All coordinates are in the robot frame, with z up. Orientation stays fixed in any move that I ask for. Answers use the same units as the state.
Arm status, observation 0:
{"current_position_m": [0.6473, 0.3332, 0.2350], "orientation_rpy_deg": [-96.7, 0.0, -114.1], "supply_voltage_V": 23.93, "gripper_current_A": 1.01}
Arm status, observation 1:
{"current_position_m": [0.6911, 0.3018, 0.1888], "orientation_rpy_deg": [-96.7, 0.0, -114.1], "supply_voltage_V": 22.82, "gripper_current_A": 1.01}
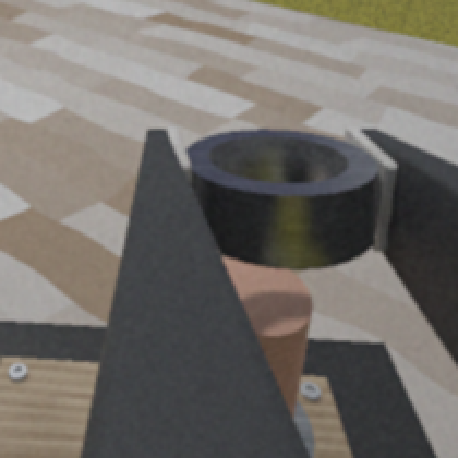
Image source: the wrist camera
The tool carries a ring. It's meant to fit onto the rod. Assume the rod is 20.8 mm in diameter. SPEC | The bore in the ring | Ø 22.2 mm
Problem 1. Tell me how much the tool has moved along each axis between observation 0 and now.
[0.0438, -0.0314, -0.0462]
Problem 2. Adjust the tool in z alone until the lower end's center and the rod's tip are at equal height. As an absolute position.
[0.6911, 0.3018, 0.1674]
